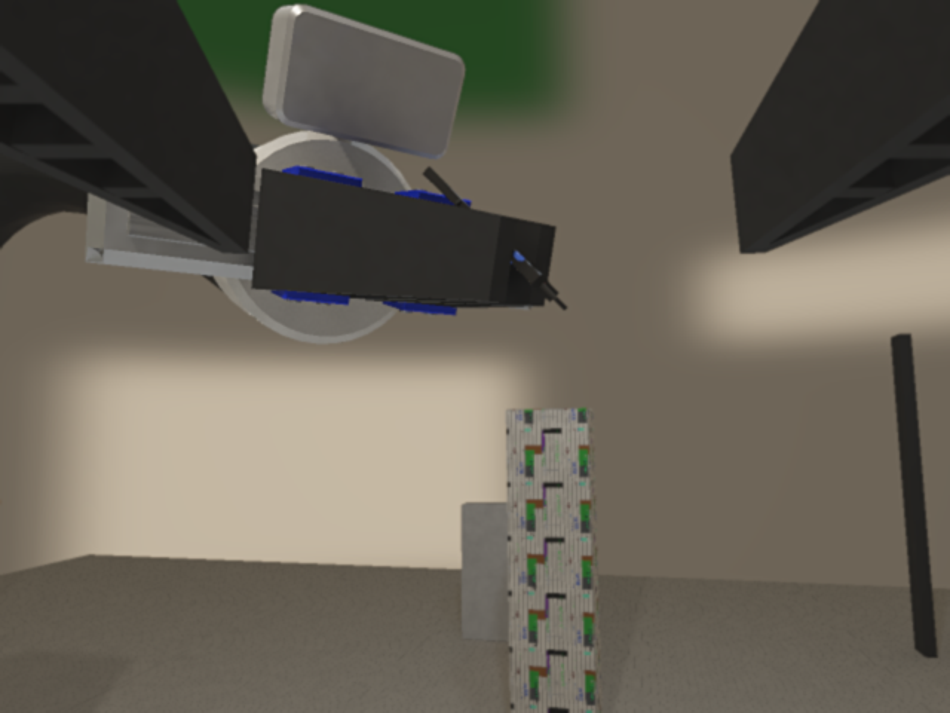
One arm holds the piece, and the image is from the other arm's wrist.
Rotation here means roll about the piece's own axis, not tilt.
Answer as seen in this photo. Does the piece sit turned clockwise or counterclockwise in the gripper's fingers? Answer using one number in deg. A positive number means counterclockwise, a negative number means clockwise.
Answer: -29
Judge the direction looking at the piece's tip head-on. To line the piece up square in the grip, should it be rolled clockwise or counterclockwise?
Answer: Counterclockwise
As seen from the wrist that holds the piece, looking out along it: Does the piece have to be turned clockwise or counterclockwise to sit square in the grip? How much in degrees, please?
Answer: Clockwise, 29°
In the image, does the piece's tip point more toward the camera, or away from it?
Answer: Toward
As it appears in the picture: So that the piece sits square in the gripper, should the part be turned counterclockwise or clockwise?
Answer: Counterclockwise
